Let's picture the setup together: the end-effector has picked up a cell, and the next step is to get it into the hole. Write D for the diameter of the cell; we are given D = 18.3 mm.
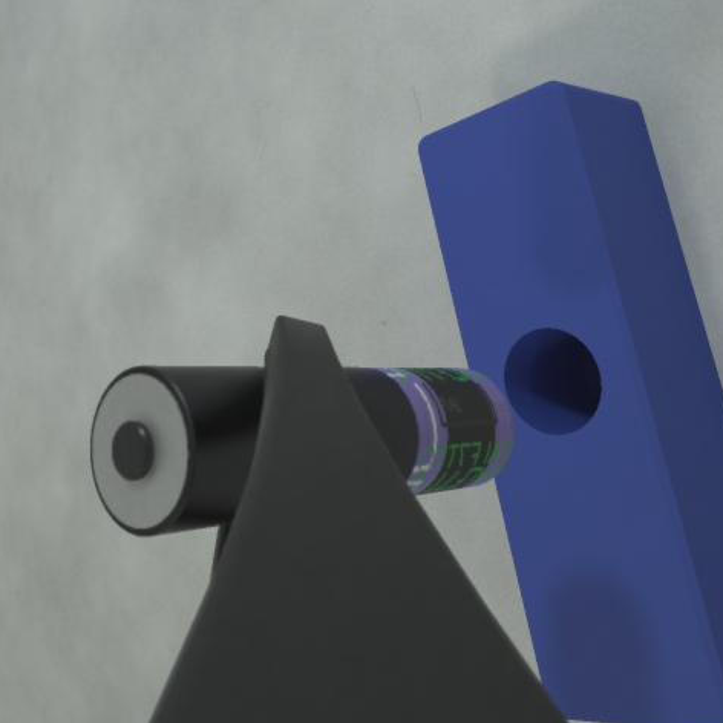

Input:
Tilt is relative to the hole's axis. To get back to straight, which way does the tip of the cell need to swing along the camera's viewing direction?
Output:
Toward the camera
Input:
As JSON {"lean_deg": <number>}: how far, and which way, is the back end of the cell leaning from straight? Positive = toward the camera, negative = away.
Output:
{"lean_deg": 3}
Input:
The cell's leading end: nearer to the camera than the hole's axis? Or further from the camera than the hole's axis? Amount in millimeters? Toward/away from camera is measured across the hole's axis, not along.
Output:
Nearer, 6 mm
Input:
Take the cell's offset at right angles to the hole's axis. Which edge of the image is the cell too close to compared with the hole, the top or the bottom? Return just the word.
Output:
bottom
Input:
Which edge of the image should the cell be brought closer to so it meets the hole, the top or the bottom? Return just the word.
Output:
top
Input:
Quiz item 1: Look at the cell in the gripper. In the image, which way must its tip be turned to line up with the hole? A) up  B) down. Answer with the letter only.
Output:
A
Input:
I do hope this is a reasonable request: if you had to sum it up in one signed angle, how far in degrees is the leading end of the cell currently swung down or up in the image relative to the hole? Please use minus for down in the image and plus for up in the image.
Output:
-4°
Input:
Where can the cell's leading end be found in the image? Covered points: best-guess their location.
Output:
(462, 426)
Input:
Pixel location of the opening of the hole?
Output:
(550, 381)
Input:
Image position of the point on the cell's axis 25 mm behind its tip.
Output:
(363, 433)
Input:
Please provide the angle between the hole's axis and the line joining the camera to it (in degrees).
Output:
30 degrees
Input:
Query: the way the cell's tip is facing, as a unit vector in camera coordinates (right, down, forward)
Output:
[0.71, 0.10, 0.70]
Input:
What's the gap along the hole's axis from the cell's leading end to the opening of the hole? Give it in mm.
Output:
40 mm
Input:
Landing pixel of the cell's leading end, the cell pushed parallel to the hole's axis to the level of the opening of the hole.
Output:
(585, 400)
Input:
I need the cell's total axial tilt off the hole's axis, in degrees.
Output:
5 degrees
